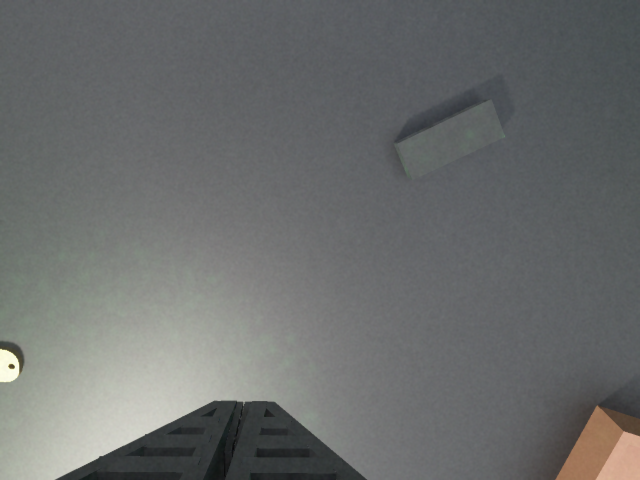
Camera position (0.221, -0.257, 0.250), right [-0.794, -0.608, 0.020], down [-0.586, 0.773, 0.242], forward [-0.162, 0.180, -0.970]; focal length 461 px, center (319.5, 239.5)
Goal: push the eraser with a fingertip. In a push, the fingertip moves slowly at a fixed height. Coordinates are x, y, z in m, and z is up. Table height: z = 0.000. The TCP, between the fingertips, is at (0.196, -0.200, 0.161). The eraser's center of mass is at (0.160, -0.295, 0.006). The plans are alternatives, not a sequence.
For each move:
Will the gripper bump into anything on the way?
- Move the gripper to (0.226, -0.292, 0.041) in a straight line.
No
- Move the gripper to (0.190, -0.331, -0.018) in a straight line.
Yes
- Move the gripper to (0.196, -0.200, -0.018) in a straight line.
Yes
